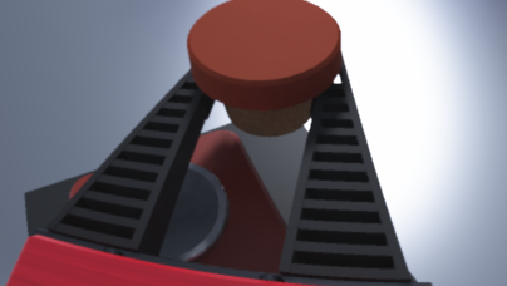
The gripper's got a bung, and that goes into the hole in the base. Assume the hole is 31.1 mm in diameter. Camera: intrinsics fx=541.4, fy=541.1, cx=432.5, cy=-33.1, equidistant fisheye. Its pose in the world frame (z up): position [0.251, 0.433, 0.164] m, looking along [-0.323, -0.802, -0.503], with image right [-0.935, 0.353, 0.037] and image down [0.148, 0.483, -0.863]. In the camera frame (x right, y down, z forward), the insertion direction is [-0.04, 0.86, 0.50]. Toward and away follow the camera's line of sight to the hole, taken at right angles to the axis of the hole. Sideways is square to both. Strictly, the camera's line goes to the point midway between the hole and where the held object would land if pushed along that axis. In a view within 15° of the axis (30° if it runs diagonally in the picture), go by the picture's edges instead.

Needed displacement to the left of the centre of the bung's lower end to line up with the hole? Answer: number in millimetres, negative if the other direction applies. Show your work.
Bottom at [270, 105], hole at [164, 210]
Gap along the axis ≈ 6.4 mm
Pushed straight in, it lands at [273, 120]
Its miss has a component of 134.3 px to the right
Scale that way ≈ 3.42 px/mm
Offset = 134.3 / 3.42 = 39.3 mm
=> 39.3

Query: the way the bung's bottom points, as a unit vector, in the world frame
[0.08, 0.03, -1.00]

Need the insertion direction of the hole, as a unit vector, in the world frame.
[0.00, 0.00, -1.00]

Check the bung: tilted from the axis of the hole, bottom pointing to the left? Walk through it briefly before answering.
Bottom at [270, 105]
20 mm back along its center line: [265, 50]
If it were straight, that would be at [260, 52]
The difference has a component of 5.9 px to the right
At about 3.58 px/mm, that's 5.9 / 3.58 = 1.6 mm
Its rear end leans asin(1.6 / 20) = 5° that way, so its bottom points to the left
=> yes

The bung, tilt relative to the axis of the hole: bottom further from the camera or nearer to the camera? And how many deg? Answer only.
1° nearer

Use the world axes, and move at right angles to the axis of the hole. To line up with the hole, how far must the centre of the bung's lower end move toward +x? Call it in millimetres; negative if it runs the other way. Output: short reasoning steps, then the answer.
Move to the right ≈ -39.2 mm, along [-0.98, -0.18, 0.00]
Move further from the camera ≈ -20.0 mm, along [0.18, -0.98, 0.00]
x: -39.2 × -0.98 + -20.0 × 0.18 = 34.8 mm
=> 34.8

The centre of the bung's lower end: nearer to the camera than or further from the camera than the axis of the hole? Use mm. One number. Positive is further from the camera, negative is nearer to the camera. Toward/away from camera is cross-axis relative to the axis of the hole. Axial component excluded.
20.0

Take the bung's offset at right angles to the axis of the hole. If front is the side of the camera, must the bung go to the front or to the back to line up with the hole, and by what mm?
To the front, 20.0 mm.

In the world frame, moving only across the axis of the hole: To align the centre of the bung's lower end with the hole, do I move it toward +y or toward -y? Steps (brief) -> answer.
Move to the right ≈ -39.2 mm, along [-0.98, -0.18, 0.00]
Move further from the camera ≈ -20.0 mm, along [0.18, -0.98, 0.00]
y: -39.2 × -0.18 + -20.0 × -0.98 = 26.7 mm
=> +y
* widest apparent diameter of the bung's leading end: 88 px
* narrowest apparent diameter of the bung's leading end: 59 px
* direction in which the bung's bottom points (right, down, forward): [-0.10, 0.89, 0.45]
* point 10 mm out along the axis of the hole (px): [152, 187]
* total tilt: 5°
